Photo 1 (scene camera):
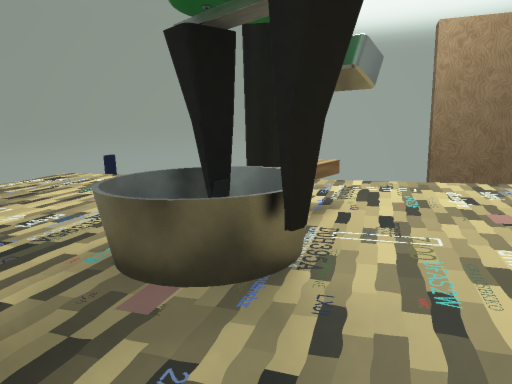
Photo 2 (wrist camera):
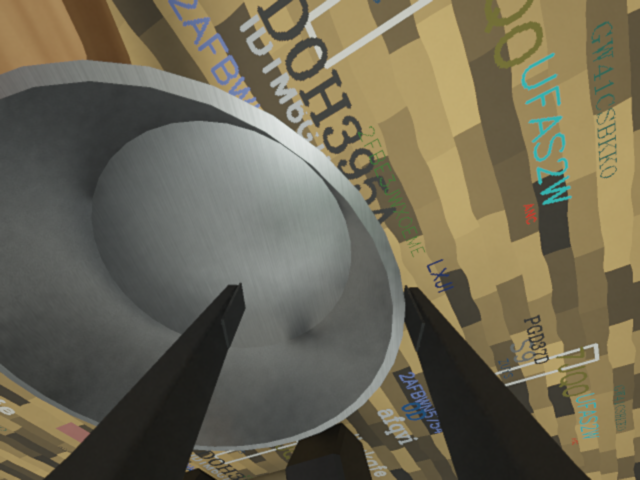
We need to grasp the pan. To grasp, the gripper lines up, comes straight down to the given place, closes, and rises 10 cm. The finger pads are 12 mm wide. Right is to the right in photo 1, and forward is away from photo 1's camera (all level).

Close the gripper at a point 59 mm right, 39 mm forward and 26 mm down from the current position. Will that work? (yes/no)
no
